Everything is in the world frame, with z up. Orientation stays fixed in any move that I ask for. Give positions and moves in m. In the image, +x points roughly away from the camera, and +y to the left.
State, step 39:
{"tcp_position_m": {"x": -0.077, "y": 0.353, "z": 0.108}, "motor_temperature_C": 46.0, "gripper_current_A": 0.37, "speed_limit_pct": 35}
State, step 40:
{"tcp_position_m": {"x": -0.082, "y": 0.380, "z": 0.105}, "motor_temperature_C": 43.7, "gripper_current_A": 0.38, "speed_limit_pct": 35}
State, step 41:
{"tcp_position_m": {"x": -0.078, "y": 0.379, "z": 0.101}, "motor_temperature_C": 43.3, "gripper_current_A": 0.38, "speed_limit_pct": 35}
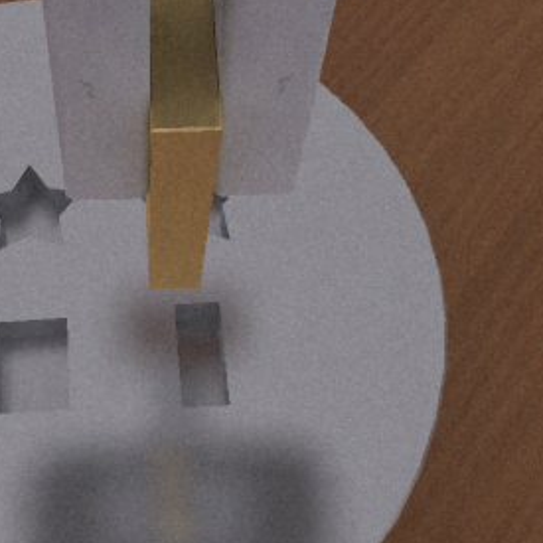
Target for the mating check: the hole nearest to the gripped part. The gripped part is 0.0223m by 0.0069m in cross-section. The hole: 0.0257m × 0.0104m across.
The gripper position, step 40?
{"x": -0.082, "y": 0.380, "z": 0.105}
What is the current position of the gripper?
{"x": -0.078, "y": 0.379, "z": 0.101}
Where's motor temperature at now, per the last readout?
43.3 C
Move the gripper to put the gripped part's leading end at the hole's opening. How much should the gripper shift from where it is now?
{"x": 0.011, "y": -0.007, "z": -0.065}
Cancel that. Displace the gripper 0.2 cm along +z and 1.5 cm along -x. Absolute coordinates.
{"x": -0.093, "y": 0.379, "z": 0.103}
